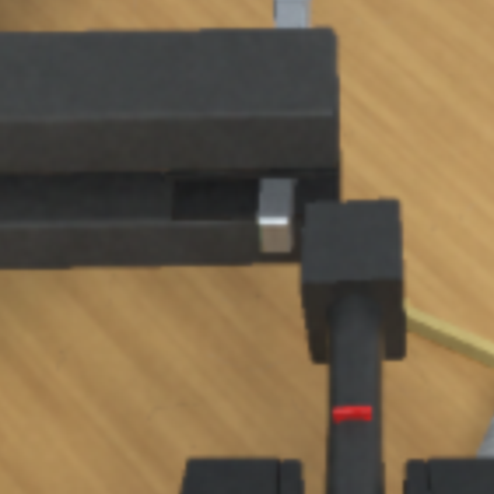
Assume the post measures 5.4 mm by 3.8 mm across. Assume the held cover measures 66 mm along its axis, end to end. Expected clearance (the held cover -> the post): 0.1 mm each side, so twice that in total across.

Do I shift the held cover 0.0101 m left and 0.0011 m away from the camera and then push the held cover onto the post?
No. Turn the held cover 4° clockwise, as seen from its back end. Then make that move, and slide it straight on.
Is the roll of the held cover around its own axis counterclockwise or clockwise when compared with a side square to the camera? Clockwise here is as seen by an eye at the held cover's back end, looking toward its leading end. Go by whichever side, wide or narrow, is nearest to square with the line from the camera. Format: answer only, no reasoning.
Counterclockwise
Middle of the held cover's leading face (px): (355, 243)
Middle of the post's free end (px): (274, 238)
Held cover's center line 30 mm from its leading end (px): (355, 434)
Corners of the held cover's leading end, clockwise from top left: (302, 201), (401, 195), (403, 280), (313, 285)
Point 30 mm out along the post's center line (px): (261, 426)
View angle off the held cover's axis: 40°
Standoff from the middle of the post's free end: 0.0014 m
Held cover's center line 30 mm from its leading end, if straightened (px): (355, 434)
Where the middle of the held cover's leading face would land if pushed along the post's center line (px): (355, 235)
